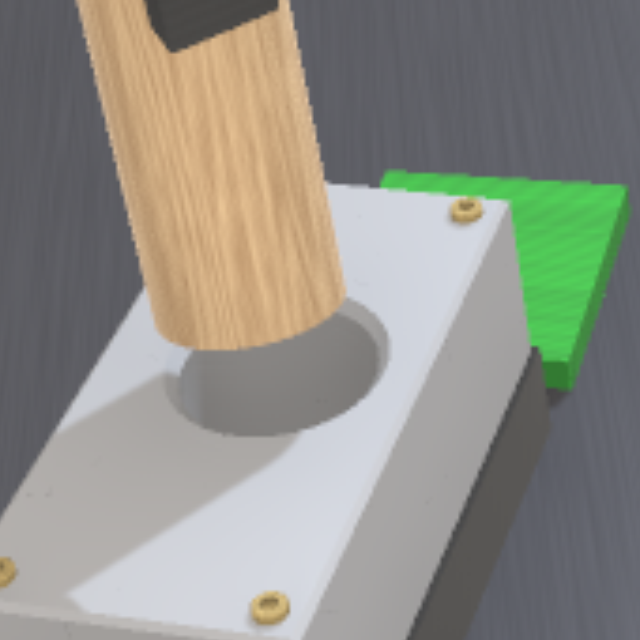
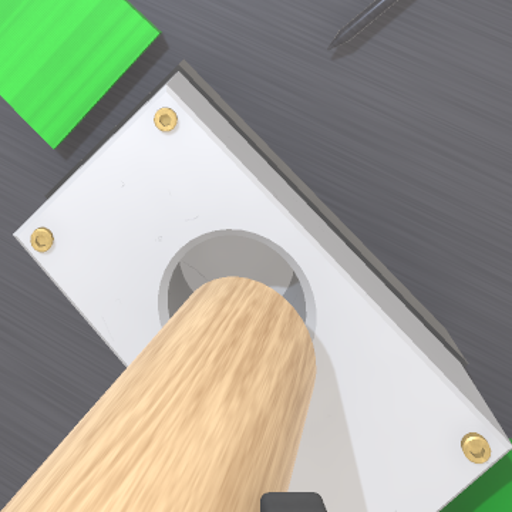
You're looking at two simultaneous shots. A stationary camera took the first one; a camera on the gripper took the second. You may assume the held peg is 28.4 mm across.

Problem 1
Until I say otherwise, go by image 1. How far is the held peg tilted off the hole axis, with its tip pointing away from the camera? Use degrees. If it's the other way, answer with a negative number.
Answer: -13

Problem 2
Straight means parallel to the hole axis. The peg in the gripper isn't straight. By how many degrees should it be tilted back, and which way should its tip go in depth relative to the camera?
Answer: 13°, tip away from the camera

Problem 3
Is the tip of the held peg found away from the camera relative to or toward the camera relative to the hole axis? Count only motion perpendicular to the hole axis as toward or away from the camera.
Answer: Toward

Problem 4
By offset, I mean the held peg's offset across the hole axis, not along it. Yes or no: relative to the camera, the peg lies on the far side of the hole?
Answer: No
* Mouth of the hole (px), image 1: (277, 360)
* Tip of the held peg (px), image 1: (251, 305)
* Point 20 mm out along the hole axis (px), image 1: (253, 258)
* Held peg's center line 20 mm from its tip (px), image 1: (224, 182)
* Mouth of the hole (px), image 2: (235, 309)
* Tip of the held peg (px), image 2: (242, 351)
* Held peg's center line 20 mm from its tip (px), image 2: (218, 398)
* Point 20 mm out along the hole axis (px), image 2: (235, 356)
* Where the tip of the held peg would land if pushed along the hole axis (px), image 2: (242, 321)
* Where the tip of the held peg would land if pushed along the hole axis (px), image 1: (266, 372)

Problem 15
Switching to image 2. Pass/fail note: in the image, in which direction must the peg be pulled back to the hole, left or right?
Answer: Left

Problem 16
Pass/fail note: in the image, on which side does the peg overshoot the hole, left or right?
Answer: Right

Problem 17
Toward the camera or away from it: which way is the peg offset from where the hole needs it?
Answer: Away
